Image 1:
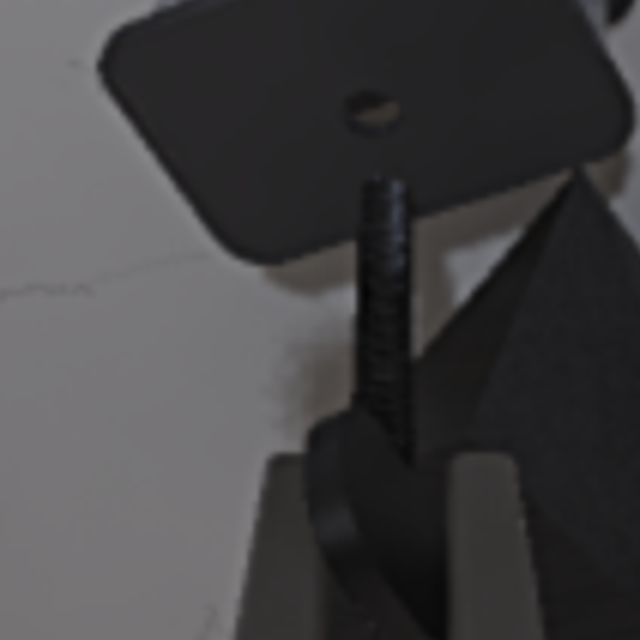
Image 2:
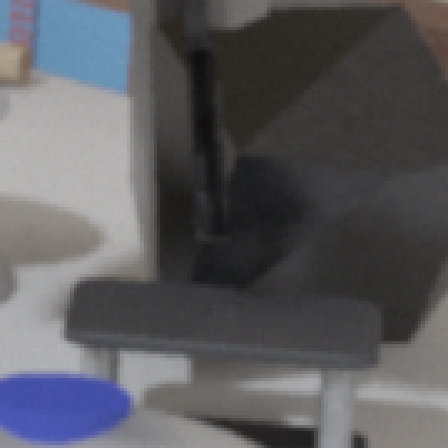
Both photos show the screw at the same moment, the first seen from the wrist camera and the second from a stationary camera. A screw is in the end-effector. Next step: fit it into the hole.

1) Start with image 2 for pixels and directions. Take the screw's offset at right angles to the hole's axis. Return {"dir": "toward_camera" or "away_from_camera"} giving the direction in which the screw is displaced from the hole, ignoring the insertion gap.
{"dir": "away_from_camera"}
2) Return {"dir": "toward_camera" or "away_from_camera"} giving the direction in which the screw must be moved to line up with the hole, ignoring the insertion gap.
{"dir": "toward_camera"}
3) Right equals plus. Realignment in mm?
3 mm
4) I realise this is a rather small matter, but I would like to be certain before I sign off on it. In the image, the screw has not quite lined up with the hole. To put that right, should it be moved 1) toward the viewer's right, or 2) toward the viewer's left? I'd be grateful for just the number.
1
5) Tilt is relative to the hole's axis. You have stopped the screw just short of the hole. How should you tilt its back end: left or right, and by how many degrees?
Right, 8°
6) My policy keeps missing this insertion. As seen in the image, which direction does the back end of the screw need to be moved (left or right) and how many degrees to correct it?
Right, 8 degrees
